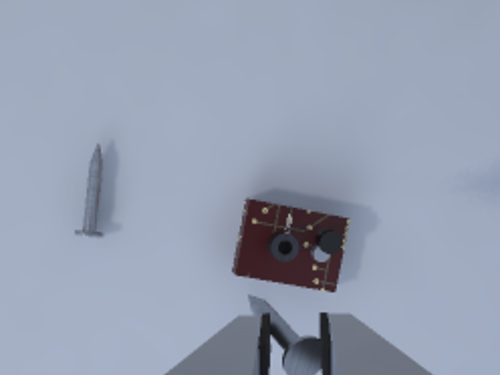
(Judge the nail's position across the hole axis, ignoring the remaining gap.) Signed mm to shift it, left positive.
-17.8 mm
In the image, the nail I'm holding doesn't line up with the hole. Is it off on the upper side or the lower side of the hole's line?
lower
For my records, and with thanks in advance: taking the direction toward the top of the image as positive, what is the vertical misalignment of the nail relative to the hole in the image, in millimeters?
-4.8 mm
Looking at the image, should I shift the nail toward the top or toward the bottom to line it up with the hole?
Shift it toward the top of the image.
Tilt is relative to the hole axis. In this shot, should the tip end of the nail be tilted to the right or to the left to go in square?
It should be tilted to the right.
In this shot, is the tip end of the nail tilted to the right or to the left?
It's tilted to the left.
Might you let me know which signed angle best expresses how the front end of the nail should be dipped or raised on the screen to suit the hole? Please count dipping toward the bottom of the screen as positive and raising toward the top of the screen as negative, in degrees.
+16.4°
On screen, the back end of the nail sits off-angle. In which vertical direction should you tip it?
Up
